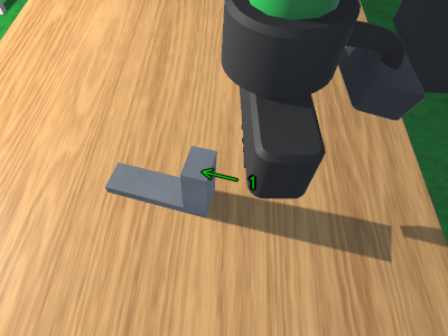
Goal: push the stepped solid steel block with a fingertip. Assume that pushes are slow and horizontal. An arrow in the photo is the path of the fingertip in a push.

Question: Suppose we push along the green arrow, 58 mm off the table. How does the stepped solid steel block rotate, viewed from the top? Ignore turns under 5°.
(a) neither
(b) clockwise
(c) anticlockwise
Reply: a
